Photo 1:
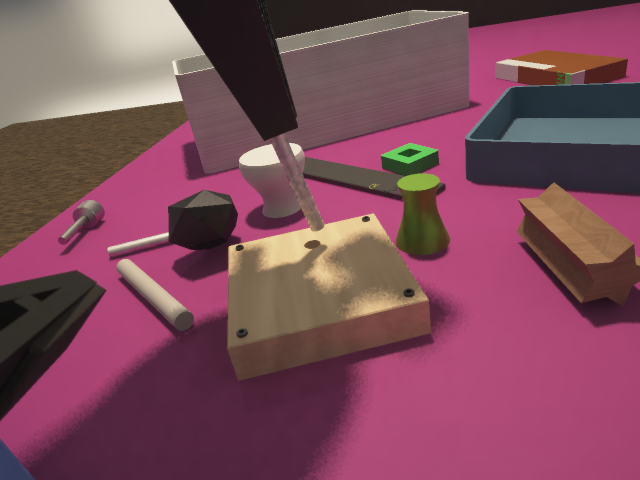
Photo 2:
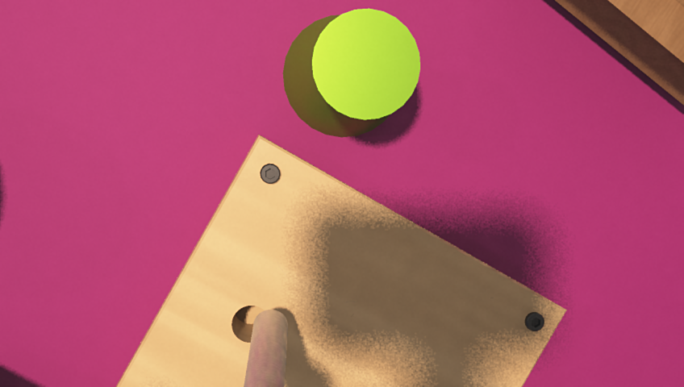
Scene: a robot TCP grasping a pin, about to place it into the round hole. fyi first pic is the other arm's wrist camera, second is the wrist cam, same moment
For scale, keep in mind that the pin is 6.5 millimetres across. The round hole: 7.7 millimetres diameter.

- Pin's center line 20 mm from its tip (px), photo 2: [264, 381]
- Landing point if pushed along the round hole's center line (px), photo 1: [321, 244]
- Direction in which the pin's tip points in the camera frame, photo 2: [-0.05, -0.28, 0.96]
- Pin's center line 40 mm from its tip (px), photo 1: [282, 148]
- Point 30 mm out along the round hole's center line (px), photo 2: [250, 375]
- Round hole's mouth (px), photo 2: [250, 324]
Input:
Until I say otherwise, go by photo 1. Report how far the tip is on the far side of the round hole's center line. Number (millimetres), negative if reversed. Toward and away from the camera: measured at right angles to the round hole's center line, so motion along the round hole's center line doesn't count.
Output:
-1.9
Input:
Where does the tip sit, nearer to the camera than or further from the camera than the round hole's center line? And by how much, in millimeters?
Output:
Nearer, 1.9 mm
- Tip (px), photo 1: [317, 227]
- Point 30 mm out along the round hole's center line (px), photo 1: [300, 184]
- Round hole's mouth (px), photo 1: [312, 244]
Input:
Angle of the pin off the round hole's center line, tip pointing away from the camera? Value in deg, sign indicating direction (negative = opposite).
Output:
2
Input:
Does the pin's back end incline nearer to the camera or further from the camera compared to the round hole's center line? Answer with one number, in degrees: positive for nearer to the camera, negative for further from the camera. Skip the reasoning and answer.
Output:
2
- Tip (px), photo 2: [270, 325]
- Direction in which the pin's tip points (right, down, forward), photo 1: [0.35, 0.79, 0.51]
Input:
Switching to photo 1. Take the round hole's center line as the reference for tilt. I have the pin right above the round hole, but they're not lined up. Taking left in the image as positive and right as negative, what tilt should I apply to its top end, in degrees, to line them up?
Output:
-12°
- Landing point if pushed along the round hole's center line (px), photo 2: [269, 312]
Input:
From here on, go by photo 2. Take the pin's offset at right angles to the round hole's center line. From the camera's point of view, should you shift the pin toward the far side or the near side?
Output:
The far side
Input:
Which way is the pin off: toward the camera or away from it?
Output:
Toward the camera, 2.1 mm.
